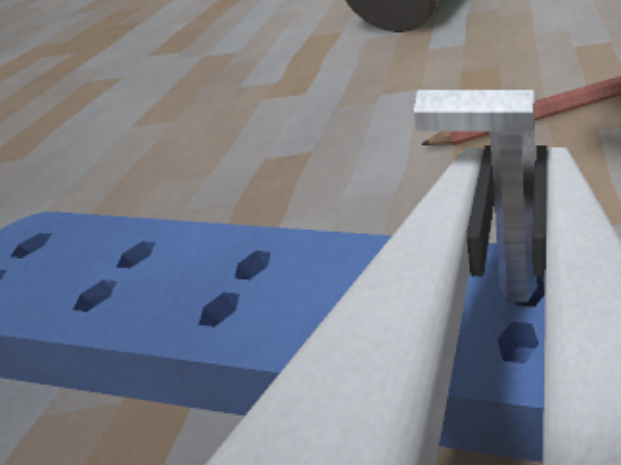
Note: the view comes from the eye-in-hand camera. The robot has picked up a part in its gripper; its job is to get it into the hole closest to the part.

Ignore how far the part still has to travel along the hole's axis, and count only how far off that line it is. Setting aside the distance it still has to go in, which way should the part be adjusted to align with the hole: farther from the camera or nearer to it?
Farther
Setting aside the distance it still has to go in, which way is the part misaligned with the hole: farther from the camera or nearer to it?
Nearer
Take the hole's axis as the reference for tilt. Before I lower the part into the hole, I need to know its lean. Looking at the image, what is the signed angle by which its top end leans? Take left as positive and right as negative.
-6.7°
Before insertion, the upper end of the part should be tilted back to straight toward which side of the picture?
Left
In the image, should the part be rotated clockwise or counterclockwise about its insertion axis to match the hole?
clockwise
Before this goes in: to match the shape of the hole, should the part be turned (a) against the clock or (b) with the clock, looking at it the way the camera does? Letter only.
b
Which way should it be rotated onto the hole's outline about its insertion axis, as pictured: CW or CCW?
CW
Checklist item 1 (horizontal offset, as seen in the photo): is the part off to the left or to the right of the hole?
Left
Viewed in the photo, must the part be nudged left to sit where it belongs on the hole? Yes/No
No
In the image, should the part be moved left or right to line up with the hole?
Right
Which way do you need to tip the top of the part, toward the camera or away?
toward
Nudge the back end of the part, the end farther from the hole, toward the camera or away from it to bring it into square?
Toward the camera
